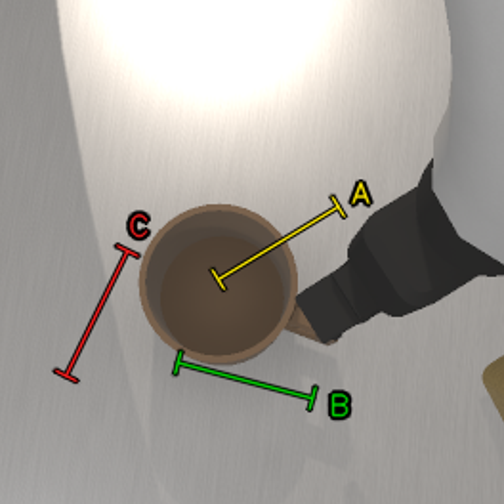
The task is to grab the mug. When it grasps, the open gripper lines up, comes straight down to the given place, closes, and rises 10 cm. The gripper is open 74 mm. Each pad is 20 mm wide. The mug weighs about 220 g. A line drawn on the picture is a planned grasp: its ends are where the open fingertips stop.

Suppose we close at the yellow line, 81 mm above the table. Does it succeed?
Yes
